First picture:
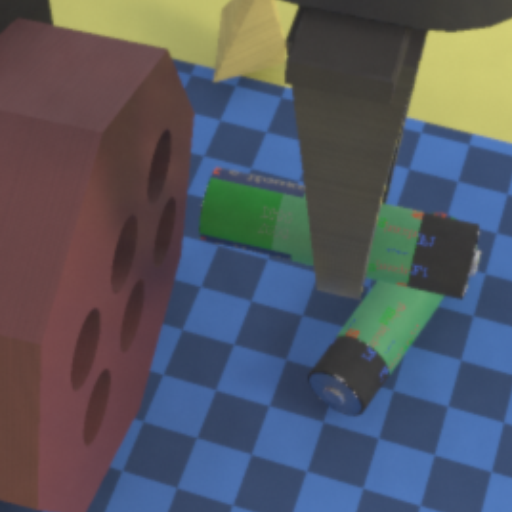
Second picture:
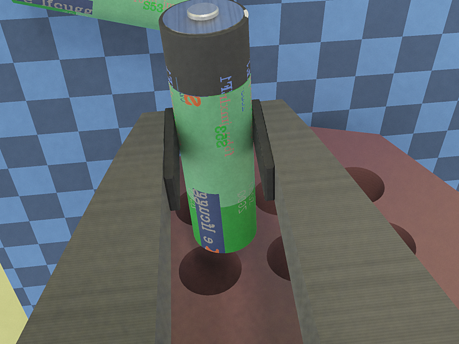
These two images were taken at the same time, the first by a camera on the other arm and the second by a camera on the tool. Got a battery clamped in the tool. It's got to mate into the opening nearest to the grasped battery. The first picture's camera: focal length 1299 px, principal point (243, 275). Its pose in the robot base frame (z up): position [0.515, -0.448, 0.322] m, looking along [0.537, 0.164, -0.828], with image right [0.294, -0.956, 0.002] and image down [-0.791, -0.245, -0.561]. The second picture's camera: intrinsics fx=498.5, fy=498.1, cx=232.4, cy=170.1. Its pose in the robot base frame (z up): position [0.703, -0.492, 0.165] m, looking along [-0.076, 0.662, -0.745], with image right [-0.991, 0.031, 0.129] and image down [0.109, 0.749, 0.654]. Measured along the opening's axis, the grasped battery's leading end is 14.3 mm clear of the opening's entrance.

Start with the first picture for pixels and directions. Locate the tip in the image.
(208, 203)
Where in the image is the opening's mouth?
(159, 167)
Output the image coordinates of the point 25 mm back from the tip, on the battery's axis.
(308, 225)
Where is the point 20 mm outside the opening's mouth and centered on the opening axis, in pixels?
(237, 184)
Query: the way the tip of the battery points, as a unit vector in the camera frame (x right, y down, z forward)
[-0.96, -0.22, 0.15]
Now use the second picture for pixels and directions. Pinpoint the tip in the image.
(225, 229)
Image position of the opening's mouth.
(210, 268)
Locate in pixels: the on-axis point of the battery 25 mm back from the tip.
(218, 163)
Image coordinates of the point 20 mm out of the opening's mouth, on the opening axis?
(203, 224)
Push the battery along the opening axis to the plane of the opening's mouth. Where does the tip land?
(228, 260)
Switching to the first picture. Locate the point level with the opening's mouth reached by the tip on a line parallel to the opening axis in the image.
(152, 190)
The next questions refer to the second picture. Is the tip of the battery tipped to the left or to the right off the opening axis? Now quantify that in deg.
0°
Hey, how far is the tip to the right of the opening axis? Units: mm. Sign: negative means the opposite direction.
+5.8
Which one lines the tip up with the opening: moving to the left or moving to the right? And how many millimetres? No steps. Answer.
5.8 mm left
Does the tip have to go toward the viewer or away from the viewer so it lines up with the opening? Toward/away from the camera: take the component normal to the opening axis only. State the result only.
toward
